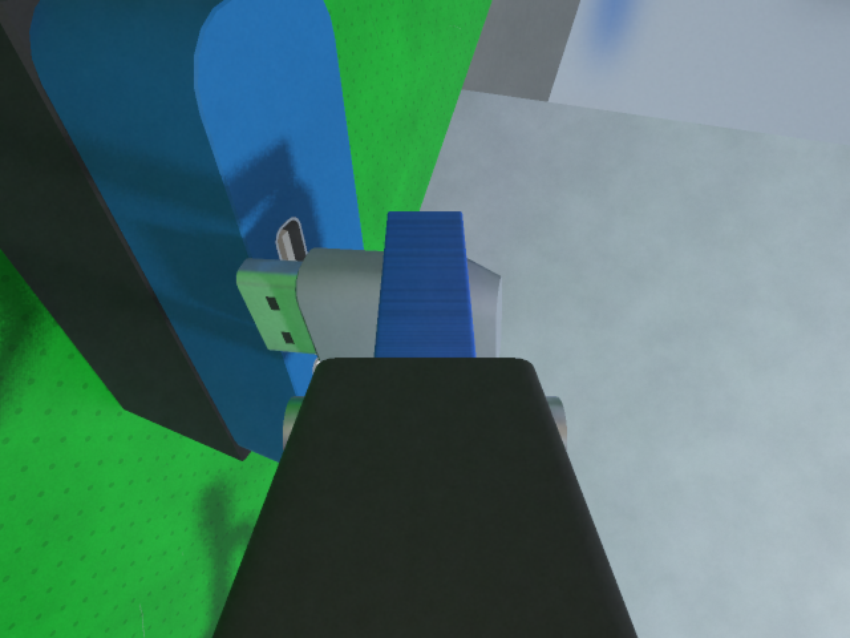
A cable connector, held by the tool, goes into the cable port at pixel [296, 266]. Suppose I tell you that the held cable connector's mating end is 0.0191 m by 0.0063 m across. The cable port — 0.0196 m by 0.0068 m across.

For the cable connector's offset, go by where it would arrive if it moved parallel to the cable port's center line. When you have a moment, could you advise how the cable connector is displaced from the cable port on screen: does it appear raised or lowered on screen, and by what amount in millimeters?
Lowered, 9.1 mm
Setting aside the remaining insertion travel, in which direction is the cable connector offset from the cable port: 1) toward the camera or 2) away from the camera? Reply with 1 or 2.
1
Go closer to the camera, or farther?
Farther.
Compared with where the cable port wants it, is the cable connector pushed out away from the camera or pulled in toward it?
Pulled in
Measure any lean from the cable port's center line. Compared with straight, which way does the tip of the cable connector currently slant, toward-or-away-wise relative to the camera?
Toward the camera
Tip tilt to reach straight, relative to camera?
5° away from the camera.
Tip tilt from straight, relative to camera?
5° toward the camera.
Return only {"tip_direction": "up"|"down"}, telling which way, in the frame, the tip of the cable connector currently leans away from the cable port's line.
{"tip_direction": "down"}
